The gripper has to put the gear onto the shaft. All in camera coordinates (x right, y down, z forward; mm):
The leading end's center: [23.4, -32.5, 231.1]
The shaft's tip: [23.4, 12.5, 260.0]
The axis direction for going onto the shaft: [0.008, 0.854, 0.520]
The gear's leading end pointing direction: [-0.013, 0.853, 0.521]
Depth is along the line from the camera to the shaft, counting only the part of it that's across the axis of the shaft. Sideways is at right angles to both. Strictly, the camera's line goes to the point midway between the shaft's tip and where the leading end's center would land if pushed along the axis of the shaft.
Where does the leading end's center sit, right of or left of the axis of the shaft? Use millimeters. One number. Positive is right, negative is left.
0.6
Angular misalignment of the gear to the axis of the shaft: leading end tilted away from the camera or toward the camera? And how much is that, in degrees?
0°
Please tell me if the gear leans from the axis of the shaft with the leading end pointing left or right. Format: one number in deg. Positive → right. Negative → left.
-1
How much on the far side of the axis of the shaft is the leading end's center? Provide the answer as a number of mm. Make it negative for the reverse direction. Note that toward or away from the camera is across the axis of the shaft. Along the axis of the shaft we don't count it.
-1.2
